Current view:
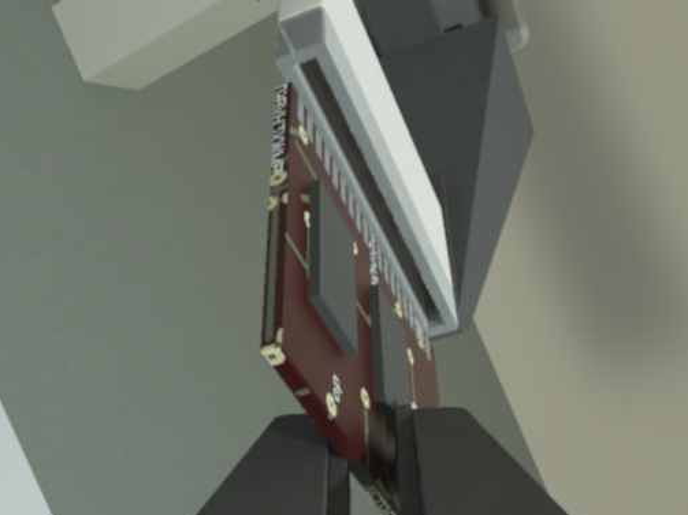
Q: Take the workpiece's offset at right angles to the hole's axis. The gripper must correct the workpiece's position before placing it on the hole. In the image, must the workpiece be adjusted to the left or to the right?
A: To the right

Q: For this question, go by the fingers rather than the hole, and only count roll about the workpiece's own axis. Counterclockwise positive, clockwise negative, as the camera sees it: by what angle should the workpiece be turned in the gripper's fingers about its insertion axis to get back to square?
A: -20°

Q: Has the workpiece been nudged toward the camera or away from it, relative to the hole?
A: Toward it

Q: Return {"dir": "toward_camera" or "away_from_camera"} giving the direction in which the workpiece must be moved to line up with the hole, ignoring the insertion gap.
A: {"dir": "away_from_camera"}

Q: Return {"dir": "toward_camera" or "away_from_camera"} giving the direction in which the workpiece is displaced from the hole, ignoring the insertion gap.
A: {"dir": "toward_camera"}
